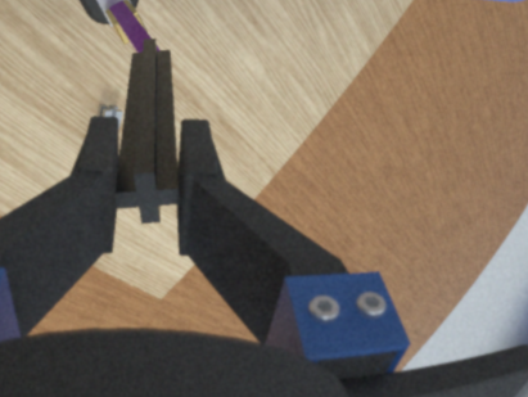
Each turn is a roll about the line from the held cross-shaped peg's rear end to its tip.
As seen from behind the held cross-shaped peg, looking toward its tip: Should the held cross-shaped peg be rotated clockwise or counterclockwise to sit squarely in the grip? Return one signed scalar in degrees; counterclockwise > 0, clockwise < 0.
-8
